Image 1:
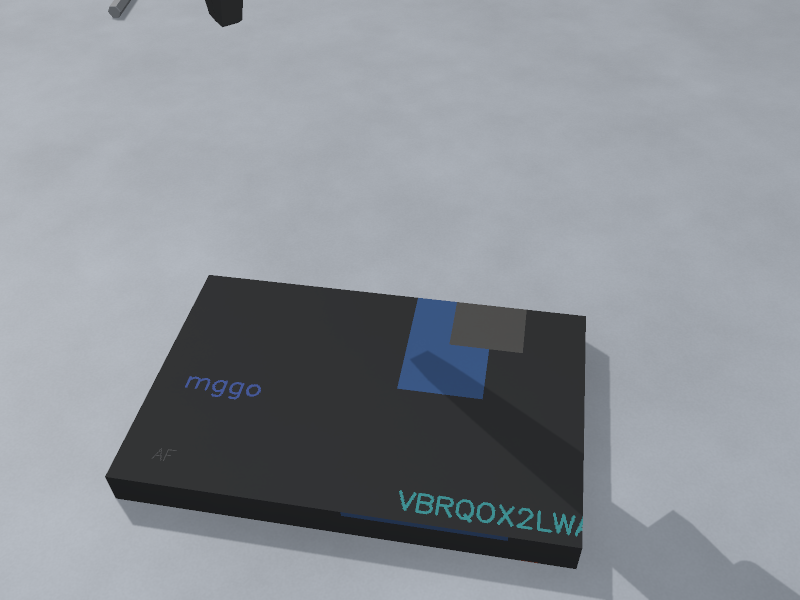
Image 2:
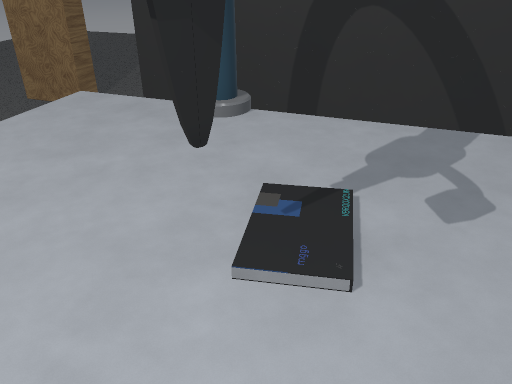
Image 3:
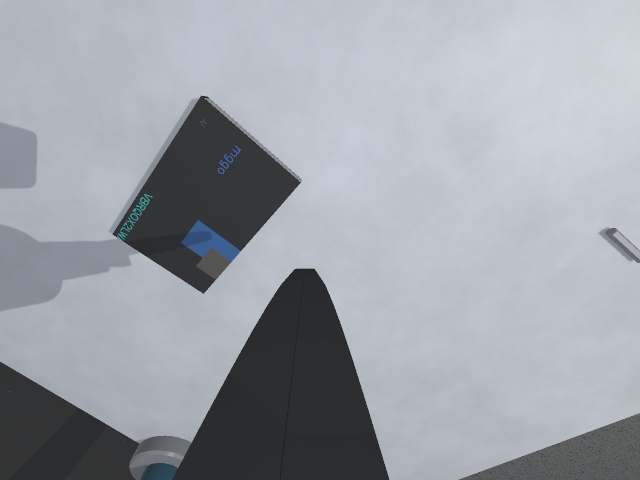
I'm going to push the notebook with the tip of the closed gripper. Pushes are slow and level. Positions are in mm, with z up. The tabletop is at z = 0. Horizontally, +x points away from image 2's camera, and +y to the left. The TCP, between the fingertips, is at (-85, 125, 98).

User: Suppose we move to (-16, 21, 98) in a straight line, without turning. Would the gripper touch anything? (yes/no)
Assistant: no
